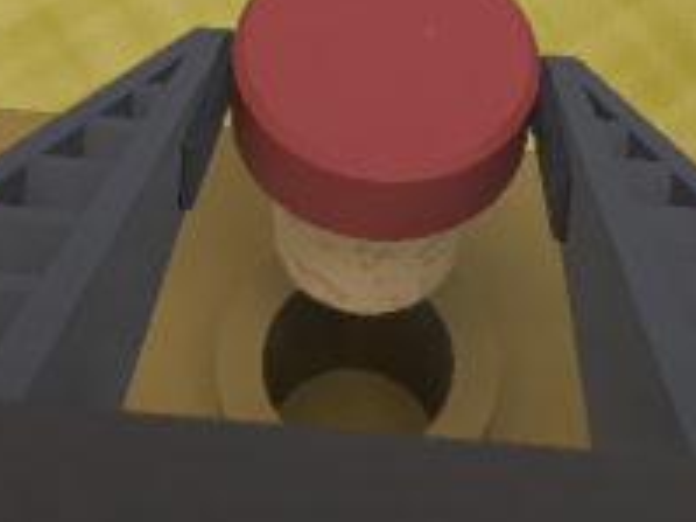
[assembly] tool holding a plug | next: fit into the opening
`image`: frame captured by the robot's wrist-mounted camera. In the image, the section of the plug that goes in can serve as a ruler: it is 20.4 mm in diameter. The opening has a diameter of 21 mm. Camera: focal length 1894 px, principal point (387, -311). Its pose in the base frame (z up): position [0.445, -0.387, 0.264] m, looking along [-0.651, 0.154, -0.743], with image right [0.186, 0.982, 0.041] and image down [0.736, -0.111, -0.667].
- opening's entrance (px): (358, 360)
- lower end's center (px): (366, 230)
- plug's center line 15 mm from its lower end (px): (376, 139)
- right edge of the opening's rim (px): (454, 368)
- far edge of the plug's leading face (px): (371, 154)
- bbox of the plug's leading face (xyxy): [274, 154, 457, 313]
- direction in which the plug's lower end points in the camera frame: [-0.07, 0.77, 0.64]
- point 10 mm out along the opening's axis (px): (360, 321)
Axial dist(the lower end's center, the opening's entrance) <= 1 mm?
no
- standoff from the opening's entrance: 21.6 mm
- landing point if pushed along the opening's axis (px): (359, 320)
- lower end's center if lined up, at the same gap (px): (364, 273)
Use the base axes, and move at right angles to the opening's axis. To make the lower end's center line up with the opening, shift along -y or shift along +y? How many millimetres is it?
1.0 mm -y
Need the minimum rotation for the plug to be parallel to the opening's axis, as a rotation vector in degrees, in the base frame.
[3, 8, 0]
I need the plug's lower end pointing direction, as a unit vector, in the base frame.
[0.14, -0.06, -0.99]
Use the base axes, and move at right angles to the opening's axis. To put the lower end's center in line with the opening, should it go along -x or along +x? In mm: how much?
4.4 mm +x
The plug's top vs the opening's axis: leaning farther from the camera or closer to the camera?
farther
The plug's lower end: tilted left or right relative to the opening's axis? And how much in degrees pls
1° left
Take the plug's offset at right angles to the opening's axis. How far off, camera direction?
4.5 mm too far from the camera.
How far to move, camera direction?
4.5 mm toward the camera.
